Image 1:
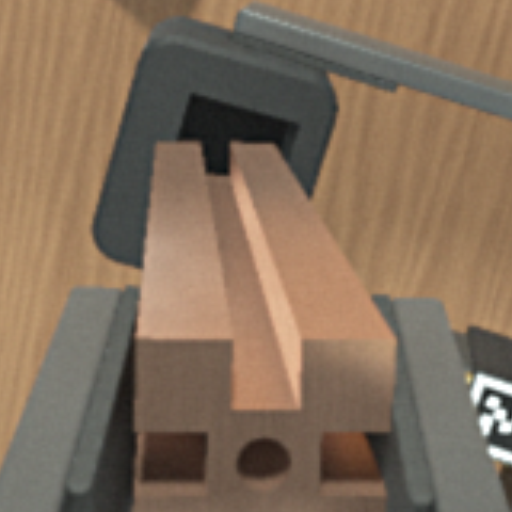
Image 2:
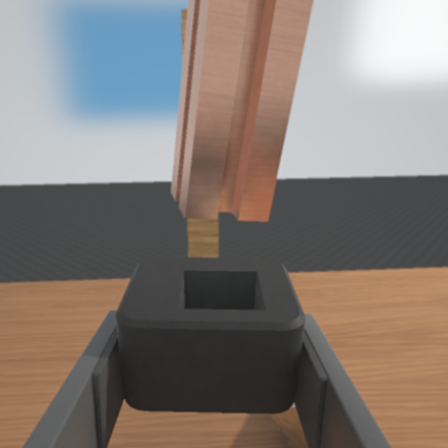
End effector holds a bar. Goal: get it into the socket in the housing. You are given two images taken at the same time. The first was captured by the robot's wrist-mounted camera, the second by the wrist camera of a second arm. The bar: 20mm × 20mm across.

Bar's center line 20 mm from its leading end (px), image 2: (228, 122)
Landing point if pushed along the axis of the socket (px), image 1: (216, 167)
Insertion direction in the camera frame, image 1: [-0.02, -0.23, 0.97]
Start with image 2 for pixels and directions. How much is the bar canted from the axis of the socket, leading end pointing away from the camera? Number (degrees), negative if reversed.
+1
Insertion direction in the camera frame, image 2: [-0.01, 0.92, 0.40]
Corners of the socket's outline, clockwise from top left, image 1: (190, 92), (300, 124), (267, 228), (159, 198)
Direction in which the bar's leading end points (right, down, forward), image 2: [-0.13, 0.90, 0.42]
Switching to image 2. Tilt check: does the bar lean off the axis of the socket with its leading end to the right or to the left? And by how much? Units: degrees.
7 degrees left
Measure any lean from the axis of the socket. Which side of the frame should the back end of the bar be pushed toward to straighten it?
Left
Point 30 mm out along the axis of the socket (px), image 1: (228, 207)
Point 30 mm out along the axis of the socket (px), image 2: (224, 177)
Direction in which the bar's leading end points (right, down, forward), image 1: [-0.07, -0.12, 0.99]
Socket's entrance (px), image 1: (229, 161)
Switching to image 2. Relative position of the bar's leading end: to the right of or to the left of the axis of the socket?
Left
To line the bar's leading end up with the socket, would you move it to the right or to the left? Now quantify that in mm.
1.8 mm right
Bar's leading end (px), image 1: (213, 200)
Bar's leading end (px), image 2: (216, 205)
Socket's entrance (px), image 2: (221, 288)
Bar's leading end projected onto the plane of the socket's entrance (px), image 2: (214, 284)
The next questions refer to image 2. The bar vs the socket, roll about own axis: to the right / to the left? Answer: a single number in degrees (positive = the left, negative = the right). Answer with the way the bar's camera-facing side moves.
-15
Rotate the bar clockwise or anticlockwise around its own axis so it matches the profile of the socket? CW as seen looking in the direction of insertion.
Clockwise
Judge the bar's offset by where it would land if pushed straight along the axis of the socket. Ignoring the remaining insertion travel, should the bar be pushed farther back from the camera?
No.
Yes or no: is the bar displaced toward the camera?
No
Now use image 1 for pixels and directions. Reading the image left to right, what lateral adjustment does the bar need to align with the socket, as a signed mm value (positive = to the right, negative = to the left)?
+2.5 mm
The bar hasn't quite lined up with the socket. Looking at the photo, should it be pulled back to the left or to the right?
It should be pulled back to the right.
